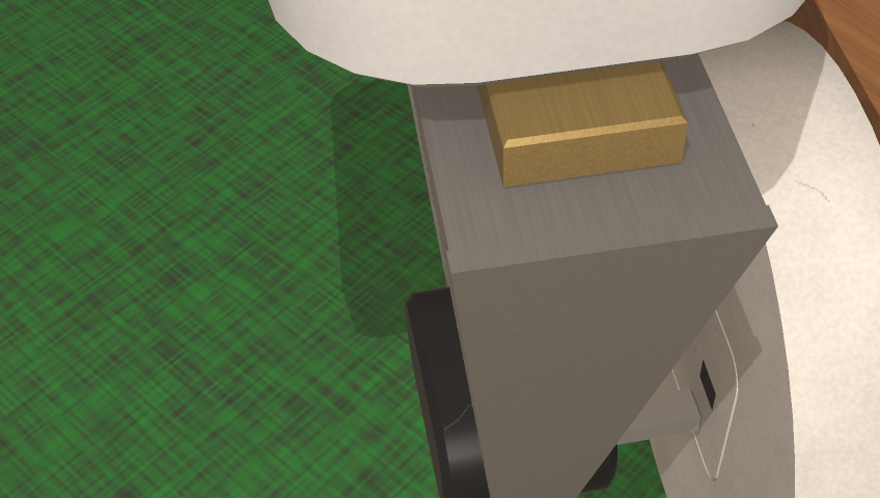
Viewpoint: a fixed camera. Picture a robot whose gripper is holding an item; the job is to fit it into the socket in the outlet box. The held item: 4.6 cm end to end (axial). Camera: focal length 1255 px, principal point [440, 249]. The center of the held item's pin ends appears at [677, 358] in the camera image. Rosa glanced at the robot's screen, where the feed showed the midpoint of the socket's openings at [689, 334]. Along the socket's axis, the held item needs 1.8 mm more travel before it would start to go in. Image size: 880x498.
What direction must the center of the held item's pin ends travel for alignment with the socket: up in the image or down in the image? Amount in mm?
3.9 mm up
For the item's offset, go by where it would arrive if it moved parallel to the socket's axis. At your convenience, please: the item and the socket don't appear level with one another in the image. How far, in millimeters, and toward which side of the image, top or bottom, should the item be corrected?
Toward the top, 3.9 mm
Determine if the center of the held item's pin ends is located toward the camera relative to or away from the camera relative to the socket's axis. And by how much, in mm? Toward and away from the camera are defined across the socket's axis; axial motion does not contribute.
4.3 mm away
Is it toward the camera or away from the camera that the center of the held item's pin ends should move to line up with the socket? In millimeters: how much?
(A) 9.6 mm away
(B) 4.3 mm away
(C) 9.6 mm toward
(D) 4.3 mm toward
D
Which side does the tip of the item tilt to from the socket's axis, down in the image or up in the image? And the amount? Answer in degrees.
1° up
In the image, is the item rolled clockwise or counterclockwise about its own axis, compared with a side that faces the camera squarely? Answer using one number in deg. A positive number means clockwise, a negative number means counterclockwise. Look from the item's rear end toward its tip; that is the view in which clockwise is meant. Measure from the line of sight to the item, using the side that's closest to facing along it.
-34
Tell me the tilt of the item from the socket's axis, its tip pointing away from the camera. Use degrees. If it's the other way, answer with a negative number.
1
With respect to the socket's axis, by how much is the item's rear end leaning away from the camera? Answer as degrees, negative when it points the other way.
-1
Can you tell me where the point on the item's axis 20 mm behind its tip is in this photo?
[569, 377]
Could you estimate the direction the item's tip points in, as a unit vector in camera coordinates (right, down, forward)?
[0.98, -0.16, 0.09]
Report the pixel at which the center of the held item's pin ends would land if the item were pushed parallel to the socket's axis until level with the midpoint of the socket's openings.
[687, 357]
